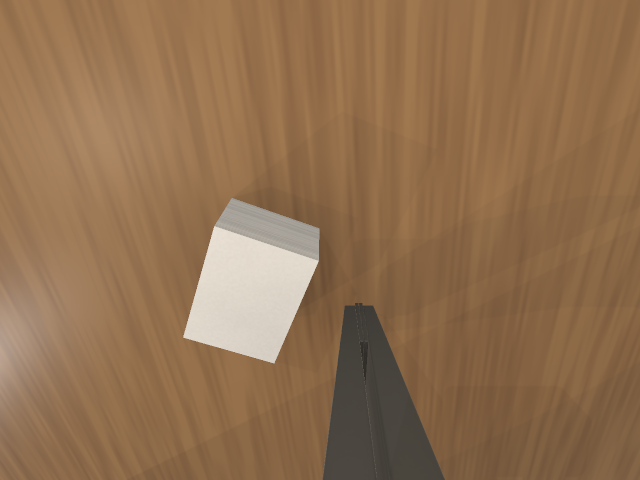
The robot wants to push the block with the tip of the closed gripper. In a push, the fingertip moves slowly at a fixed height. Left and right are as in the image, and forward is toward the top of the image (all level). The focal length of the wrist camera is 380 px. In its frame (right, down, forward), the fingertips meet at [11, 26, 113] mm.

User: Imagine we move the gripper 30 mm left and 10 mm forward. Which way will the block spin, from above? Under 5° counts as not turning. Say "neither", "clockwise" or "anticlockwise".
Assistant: clockwise
